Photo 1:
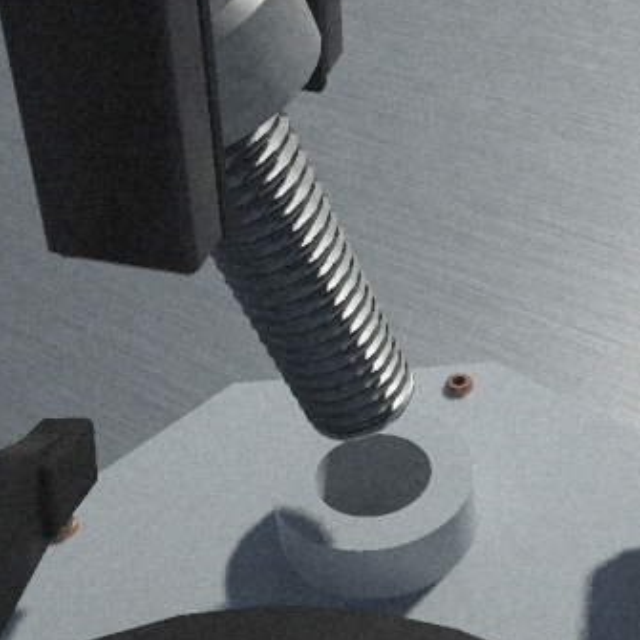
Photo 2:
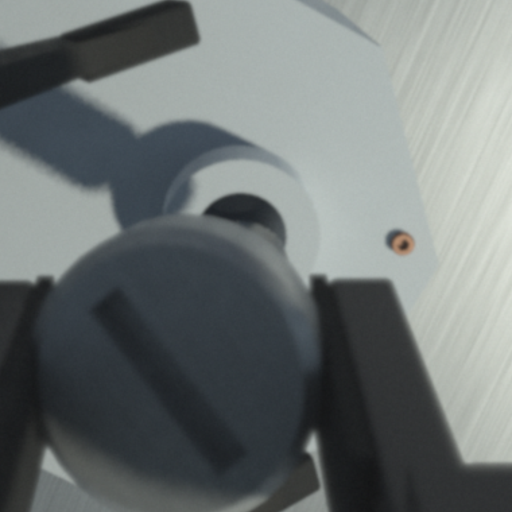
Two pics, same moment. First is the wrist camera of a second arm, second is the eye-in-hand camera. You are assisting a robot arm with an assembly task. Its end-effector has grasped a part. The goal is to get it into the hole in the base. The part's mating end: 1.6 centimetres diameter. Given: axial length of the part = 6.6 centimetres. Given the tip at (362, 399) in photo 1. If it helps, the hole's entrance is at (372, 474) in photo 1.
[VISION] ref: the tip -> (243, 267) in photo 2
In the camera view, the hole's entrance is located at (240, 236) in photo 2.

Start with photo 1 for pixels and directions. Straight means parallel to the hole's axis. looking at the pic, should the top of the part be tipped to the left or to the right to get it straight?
right

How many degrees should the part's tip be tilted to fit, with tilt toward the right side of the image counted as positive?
-15°

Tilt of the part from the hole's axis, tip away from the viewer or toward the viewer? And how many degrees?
4° away

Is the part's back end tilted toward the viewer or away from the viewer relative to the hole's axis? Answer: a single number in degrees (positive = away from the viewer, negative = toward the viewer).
-4
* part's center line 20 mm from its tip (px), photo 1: (307, 297)
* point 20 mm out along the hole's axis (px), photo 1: (358, 366)
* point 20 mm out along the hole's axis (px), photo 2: (245, 280)
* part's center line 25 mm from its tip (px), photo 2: (223, 297)
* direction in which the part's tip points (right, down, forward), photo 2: [0.17, 0.04, 0.99]
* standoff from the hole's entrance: 14.3 mm
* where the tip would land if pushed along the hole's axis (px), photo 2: (240, 236)
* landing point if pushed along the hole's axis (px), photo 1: (372, 474)

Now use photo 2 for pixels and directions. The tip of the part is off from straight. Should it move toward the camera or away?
toward

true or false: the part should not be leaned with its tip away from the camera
true
